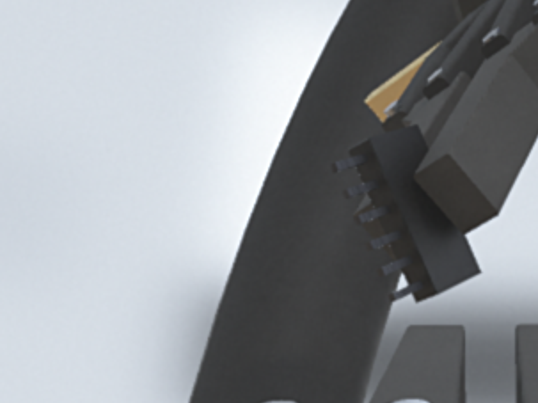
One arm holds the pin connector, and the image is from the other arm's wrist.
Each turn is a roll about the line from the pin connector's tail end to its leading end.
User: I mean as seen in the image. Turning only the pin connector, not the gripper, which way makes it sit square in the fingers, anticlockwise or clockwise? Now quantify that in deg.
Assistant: 6° anticlockwise
